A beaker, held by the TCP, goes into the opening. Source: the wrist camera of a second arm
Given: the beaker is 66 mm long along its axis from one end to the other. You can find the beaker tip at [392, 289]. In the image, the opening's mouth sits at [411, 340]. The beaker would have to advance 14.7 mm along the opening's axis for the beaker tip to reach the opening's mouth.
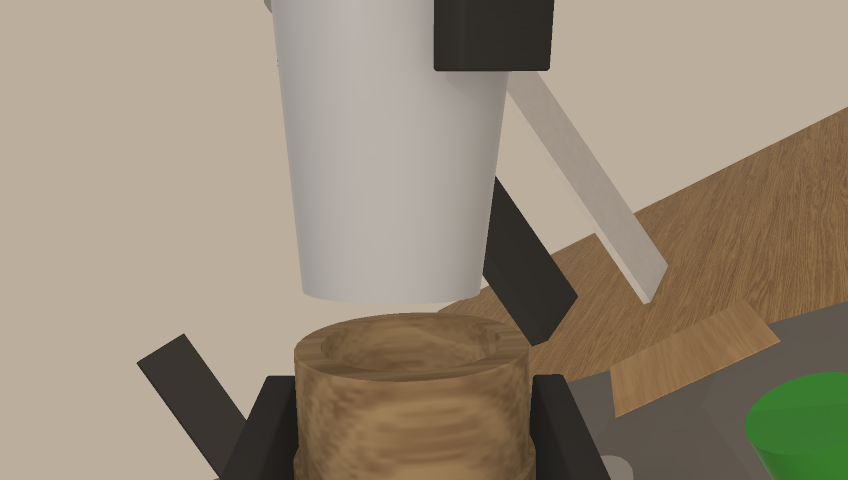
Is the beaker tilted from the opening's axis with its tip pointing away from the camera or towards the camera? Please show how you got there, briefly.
Tip at [392, 289]
50 mm back along its center line: [394, 74]
If it were straight, that would be at [384, 71]
The difference has a component of 2.2 px away from the camera
At about 0.81 px/mm, that's 2.2 / 0.81 = 2.7 mm
Its tail end leans asin(2.7 / 50) = 3° that way, so its tip points towards the camera
Answer: towards

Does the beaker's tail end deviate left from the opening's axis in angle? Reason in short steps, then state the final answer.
Tip at [392, 289]
50 mm back along its center line: [394, 74]
If it were straight, that would be at [384, 71]
The difference has a component of 9.8 px right
At about 4.38 px/mm, that's 9.8 / 4.38 = 2.2 mm
Its tail end leans asin(2.2 / 50) = 3° that way, so its tip points left
Answer: no

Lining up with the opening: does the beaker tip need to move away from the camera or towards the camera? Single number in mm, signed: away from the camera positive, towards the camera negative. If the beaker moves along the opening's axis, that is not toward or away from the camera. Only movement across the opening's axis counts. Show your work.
Tip at [392, 289], opening at [411, 340]
Gap along the axis ≈ 14.7 mm
Pushed straight in, it lands at [394, 349]
Its miss has a component of 9.0 px towards the camera
Scale that way ≈ 1.22 px/mm
Offset = 9.0 / 1.22 = 7.4 mm
Answer: +7.4

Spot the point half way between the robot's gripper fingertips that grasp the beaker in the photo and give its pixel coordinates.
[395, 69]

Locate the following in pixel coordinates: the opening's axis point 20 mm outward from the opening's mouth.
[409, 261]

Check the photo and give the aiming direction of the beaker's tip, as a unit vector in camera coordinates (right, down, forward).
[-0.02, 1.00, 0.06]

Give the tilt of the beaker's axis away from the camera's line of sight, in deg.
82°

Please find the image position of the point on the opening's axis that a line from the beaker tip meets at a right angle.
[409, 282]
